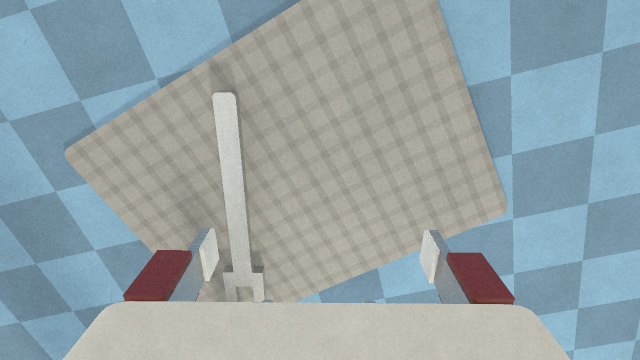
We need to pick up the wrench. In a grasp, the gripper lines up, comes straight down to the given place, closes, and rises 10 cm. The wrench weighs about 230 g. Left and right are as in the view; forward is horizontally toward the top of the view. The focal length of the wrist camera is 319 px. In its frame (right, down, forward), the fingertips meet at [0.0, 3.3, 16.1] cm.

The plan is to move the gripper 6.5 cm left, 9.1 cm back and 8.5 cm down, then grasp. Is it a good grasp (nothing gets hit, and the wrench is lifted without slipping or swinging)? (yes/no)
yes

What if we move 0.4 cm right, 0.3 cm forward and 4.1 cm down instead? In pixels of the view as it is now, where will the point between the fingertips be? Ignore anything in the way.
[325, 201]

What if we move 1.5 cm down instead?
[319, 228]

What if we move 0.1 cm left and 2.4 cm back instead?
[318, 281]

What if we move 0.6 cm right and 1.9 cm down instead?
[330, 224]

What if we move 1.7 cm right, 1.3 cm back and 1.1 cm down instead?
[351, 251]

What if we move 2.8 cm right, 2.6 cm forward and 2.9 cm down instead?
[369, 174]

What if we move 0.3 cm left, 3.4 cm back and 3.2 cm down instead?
[315, 257]

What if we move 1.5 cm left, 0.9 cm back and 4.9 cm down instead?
[296, 211]
